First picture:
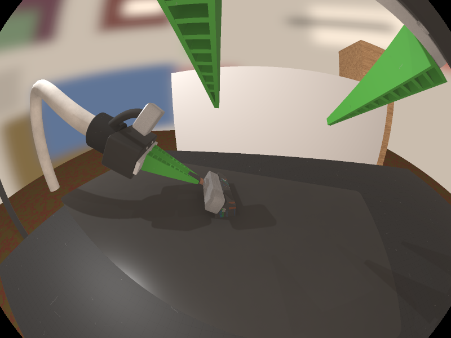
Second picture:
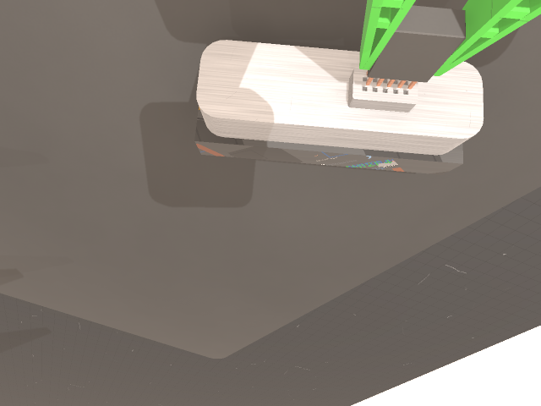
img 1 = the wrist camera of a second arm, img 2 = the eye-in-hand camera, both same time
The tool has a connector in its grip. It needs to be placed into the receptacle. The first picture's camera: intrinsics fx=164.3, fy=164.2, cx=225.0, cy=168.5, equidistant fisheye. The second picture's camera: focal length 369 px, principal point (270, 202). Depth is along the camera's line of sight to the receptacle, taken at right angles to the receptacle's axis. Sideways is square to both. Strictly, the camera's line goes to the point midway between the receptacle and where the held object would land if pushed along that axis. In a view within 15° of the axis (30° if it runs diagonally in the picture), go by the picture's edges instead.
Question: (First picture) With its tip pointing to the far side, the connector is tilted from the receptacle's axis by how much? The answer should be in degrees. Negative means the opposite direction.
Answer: 0
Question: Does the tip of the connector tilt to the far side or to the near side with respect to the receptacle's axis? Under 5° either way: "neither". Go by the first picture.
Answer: neither
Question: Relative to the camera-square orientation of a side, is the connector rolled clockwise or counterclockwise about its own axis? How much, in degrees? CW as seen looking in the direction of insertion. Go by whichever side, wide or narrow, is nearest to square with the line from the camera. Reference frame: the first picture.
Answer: Can't tell exactly from this view: probably between 66° clockwise and 9° clockwise. I'd look again from closer, or from another side.
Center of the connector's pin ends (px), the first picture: (202, 181)
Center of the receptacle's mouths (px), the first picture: (204, 182)
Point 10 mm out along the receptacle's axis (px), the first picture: (199, 180)
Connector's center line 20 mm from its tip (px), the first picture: (193, 177)
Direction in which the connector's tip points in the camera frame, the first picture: [0.84, 0.42, 0.34]
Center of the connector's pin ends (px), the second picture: (388, 80)
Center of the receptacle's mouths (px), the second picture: (385, 85)
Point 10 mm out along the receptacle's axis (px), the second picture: (396, 69)
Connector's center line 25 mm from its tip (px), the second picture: (421, 32)
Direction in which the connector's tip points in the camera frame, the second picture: [-0.03, 0.18, 0.98]
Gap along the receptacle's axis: 3 mm
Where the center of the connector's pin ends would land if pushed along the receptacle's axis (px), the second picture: (385, 85)
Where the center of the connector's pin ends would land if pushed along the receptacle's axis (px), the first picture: (204, 182)
